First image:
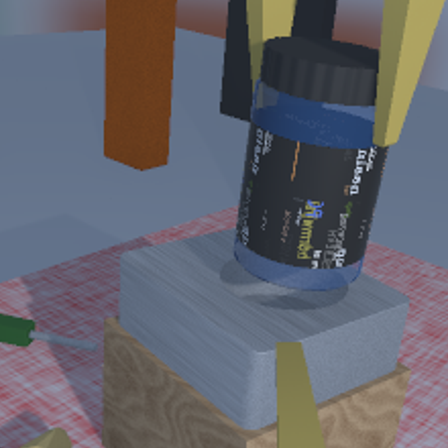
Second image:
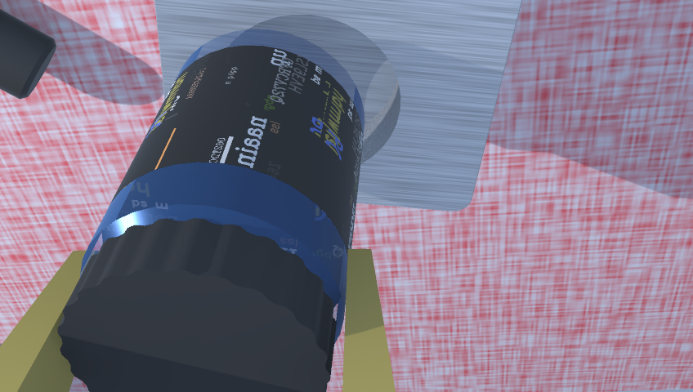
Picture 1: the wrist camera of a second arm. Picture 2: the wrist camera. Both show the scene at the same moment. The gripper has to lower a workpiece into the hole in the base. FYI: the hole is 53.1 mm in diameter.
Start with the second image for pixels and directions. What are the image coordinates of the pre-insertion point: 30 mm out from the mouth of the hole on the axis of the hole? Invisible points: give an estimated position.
(296, 166)
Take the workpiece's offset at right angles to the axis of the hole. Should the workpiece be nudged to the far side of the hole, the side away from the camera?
Yes
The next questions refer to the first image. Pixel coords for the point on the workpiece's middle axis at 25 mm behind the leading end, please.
(306, 203)
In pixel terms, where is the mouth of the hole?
(283, 279)
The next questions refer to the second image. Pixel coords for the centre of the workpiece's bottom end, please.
(269, 113)
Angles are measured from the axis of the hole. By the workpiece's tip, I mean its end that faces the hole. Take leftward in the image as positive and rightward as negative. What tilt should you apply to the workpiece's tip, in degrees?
2°
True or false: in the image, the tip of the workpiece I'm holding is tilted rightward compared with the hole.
True
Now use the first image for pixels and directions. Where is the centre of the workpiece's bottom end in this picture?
(296, 262)
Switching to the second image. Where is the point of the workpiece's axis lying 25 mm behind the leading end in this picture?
(252, 170)
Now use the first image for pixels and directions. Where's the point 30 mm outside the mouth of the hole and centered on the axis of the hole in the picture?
(293, 210)
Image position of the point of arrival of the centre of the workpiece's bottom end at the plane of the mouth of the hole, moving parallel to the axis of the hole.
(292, 289)
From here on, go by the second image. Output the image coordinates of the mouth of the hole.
(306, 102)
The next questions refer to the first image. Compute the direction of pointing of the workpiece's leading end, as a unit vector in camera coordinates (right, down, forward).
[-0.12, 0.88, 0.47]
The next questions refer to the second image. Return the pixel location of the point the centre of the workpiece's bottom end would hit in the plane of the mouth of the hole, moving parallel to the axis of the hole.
(275, 89)
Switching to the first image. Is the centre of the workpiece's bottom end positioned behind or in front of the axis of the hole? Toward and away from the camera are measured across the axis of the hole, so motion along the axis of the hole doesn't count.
in front
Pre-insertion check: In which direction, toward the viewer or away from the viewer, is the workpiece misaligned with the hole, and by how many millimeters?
Toward the viewer, 8.5 mm
